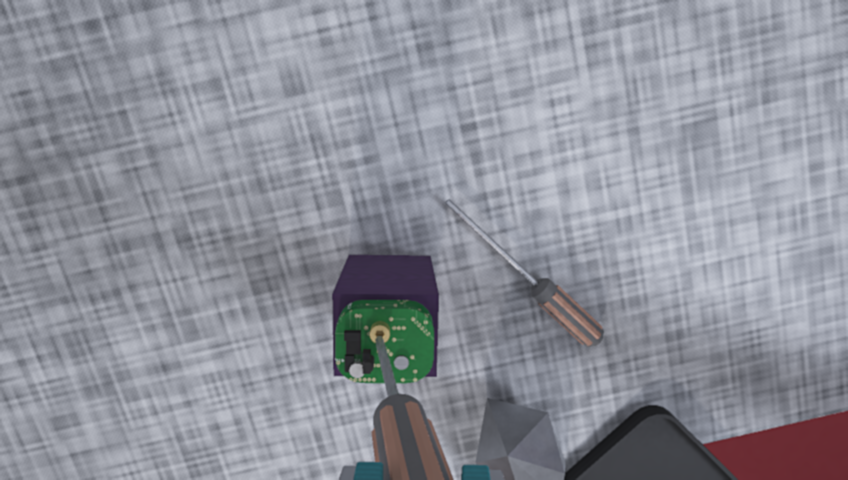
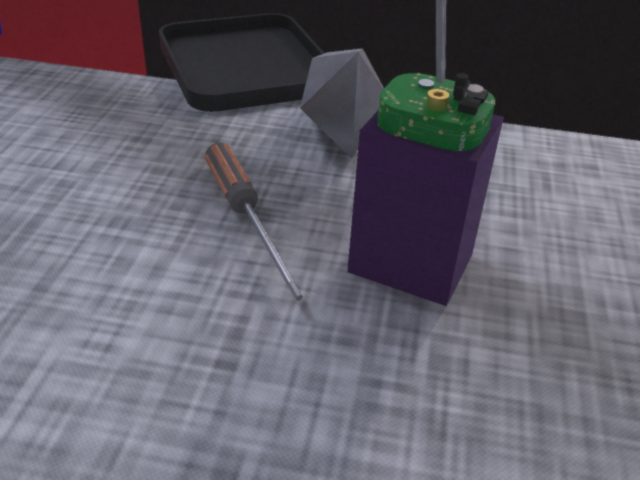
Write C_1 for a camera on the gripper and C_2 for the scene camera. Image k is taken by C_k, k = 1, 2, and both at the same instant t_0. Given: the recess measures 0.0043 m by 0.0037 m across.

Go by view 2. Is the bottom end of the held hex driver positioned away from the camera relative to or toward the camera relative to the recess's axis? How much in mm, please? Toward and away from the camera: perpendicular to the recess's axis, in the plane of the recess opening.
0.0 mm

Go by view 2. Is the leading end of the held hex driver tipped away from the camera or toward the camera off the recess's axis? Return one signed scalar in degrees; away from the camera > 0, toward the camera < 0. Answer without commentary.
4

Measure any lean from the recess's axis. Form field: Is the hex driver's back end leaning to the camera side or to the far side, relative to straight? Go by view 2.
The back end leans 4° to the camera side.
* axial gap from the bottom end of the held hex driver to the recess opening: 5.7 mm
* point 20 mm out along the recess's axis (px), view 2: (446, 47)
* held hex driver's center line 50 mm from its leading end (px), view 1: (389, 381)
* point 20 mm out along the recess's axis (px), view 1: (377, 353)
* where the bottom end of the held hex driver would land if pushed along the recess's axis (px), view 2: (438, 94)
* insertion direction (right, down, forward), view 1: [-0.04, -0.21, 0.98]
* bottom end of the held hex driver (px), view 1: (379, 339)
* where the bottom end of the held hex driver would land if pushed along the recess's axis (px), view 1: (379, 334)
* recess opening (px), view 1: (379, 334)
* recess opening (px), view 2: (438, 93)
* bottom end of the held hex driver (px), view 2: (440, 81)
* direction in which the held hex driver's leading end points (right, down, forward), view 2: [0.11, 0.75, 0.65]
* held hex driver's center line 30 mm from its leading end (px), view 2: (441, 9)

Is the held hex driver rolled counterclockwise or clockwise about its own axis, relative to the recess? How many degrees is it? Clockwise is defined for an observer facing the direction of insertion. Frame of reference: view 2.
Can't tell exactly from this view: somewhere between 15° clockwise and 15° counterclockwise. A closer look or another angle would help.
